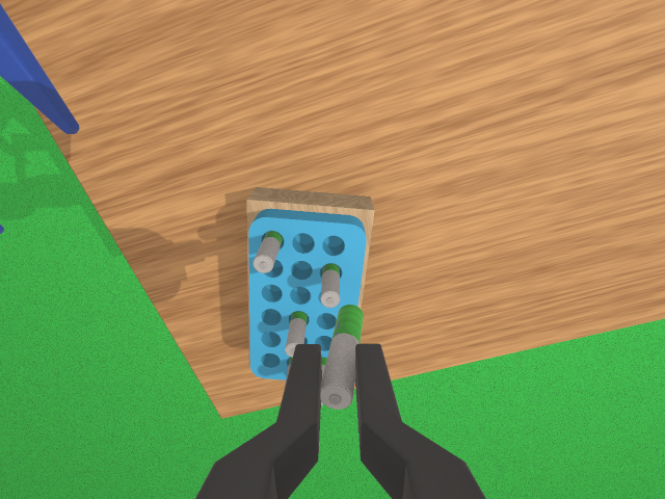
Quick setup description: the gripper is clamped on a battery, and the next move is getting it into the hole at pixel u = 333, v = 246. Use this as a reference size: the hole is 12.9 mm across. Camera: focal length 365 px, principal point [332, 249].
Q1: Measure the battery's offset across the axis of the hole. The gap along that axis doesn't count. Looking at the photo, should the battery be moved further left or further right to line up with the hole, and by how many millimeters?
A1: Further left, 8 mm
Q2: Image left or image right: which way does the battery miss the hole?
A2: Image right
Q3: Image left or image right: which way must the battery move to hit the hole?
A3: Image left
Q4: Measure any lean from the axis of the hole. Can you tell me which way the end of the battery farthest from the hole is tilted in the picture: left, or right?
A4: Left
